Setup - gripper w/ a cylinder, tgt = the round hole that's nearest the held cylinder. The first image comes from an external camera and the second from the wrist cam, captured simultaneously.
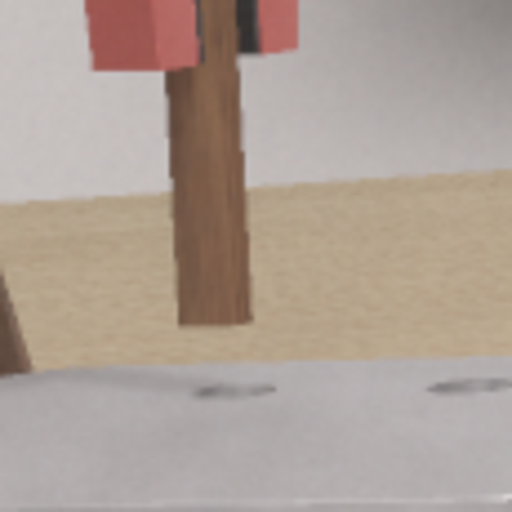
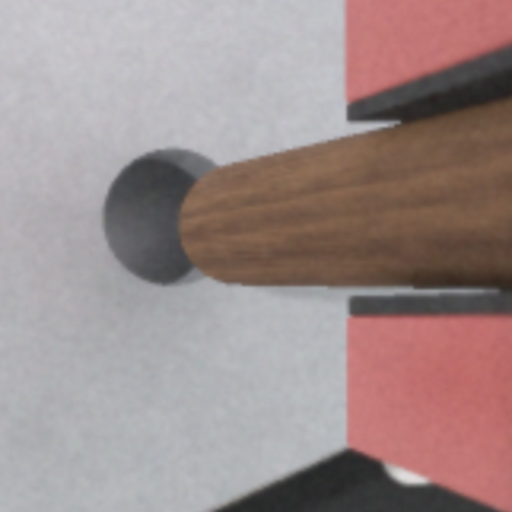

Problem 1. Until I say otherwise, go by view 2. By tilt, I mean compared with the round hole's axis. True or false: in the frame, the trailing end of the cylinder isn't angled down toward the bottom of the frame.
False

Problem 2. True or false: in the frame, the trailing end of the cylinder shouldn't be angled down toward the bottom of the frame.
True

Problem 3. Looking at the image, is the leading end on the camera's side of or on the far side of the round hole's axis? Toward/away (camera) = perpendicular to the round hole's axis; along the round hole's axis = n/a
Far side
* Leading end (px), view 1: (215, 323)
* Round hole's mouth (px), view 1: (231, 391)
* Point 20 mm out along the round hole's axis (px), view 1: (220, 223)
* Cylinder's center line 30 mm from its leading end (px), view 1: (201, 71)
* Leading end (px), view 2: (240, 224)
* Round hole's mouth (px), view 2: (172, 217)
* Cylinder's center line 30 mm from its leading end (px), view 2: (422, 204)
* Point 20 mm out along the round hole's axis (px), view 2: (255, 196)
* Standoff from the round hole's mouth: 7.8 mm
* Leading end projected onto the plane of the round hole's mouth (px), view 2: (208, 230)
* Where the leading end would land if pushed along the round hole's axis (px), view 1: (220, 389)

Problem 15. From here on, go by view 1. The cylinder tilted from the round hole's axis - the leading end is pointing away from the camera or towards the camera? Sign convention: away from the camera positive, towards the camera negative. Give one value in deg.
-1

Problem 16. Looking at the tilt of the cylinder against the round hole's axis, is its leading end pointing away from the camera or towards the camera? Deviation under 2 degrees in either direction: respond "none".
none

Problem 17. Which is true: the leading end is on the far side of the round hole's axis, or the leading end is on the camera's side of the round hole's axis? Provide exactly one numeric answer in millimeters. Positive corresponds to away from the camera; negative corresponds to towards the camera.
2.7

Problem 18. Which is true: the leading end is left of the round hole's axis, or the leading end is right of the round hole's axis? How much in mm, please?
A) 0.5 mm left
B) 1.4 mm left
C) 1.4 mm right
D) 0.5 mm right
B

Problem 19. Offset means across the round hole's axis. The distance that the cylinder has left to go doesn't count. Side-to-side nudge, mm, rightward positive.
1.4 mm
